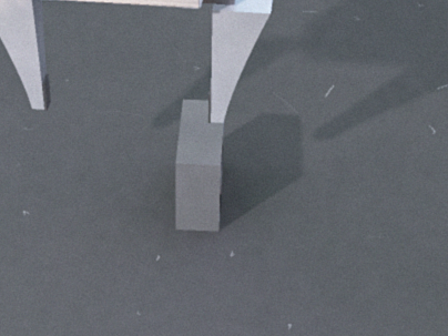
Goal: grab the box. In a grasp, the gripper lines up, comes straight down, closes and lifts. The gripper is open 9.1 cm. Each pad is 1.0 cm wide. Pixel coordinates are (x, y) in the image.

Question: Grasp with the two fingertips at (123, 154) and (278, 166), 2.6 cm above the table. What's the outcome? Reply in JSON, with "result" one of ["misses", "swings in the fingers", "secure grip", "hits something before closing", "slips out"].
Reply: {"result": "secure grip"}
